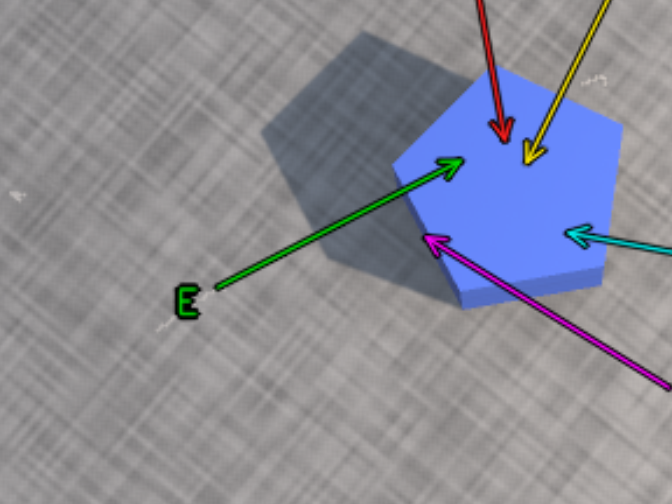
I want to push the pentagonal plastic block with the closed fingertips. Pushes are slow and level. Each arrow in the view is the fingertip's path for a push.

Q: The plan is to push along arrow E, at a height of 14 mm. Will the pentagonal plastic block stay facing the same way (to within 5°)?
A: No
